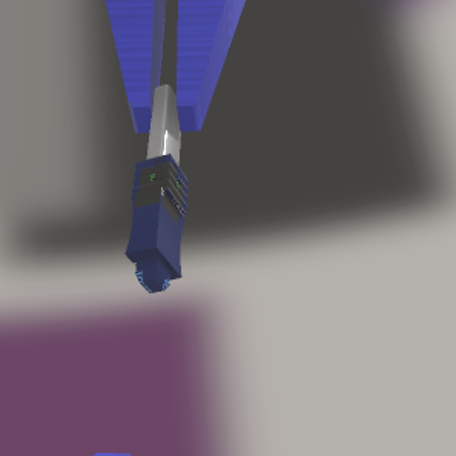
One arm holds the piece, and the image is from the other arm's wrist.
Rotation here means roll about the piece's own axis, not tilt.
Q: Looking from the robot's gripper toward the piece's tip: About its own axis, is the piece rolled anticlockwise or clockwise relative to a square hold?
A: Clockwise
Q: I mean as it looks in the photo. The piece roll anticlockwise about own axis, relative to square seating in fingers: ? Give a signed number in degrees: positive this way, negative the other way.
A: +19
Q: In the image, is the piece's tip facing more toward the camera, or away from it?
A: Toward
